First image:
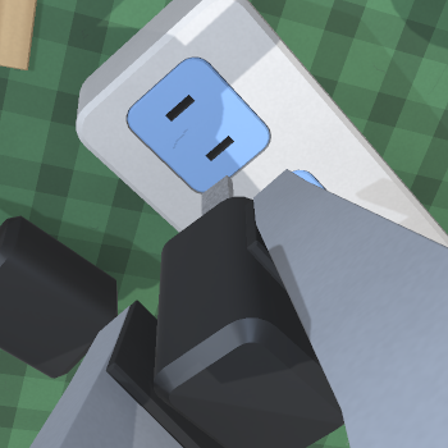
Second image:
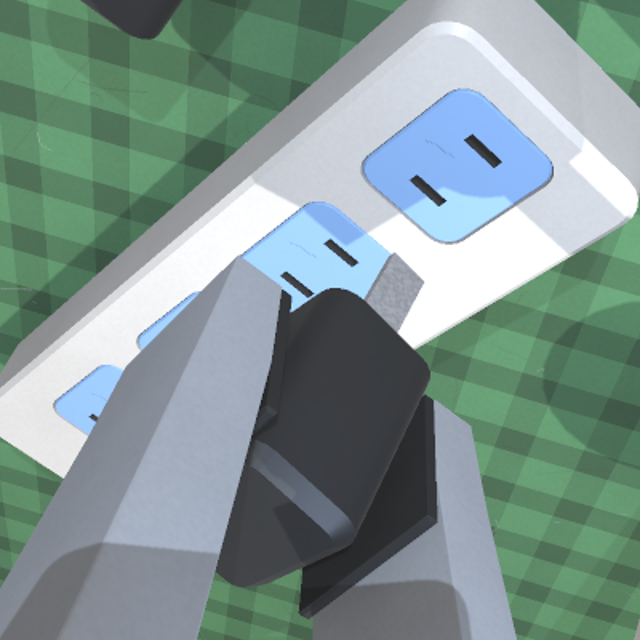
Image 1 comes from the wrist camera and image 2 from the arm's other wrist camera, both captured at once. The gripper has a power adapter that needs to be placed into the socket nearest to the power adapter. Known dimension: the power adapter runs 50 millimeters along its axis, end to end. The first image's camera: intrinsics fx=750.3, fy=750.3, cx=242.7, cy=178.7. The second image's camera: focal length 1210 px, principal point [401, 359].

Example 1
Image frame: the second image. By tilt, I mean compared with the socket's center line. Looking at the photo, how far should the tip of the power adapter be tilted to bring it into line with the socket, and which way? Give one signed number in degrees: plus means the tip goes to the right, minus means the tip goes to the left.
-6.8°
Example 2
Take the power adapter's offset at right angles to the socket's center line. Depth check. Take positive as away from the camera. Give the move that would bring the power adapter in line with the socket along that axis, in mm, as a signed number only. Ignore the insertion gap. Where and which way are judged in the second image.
-7
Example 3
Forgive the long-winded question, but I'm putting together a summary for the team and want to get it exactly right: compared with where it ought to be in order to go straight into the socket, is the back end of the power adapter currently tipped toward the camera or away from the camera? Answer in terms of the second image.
Toward
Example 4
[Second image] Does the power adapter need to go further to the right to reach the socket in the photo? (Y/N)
Y
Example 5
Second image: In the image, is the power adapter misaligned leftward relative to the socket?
Yes
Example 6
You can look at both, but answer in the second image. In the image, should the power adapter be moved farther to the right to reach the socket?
Yes
